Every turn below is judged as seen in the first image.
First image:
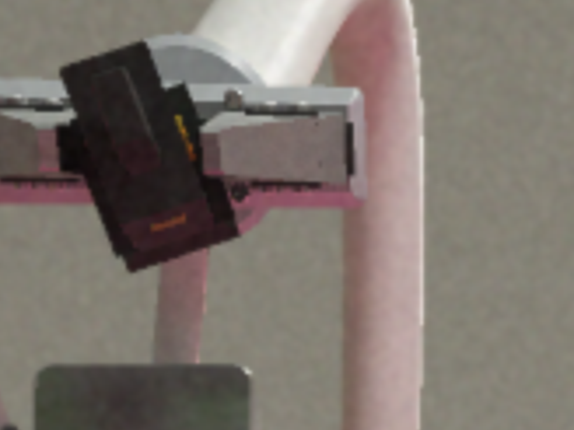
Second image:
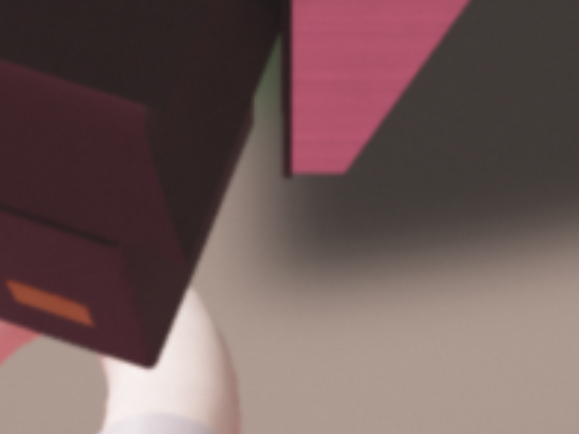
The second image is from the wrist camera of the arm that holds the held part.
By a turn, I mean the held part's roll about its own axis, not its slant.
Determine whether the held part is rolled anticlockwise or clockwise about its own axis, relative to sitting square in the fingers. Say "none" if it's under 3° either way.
anticlockwise
